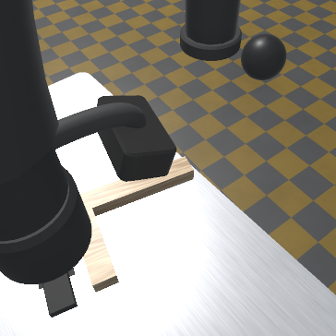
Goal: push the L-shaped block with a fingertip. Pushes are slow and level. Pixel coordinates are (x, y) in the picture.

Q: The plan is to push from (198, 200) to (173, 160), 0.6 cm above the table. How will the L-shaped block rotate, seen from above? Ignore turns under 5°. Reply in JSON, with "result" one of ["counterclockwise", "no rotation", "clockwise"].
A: {"result": "counterclockwise"}
